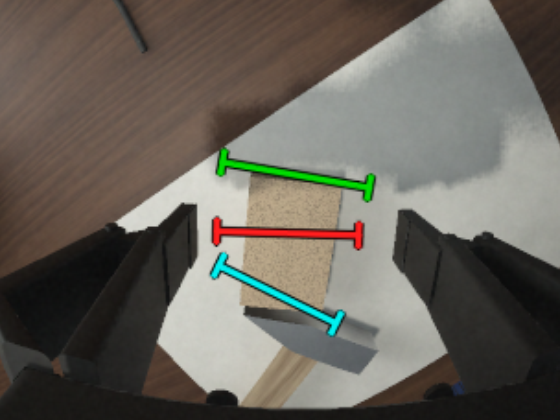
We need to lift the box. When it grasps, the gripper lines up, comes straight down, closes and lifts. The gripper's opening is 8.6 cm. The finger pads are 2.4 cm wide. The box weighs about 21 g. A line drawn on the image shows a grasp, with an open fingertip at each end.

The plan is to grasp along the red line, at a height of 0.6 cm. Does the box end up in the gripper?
Yes
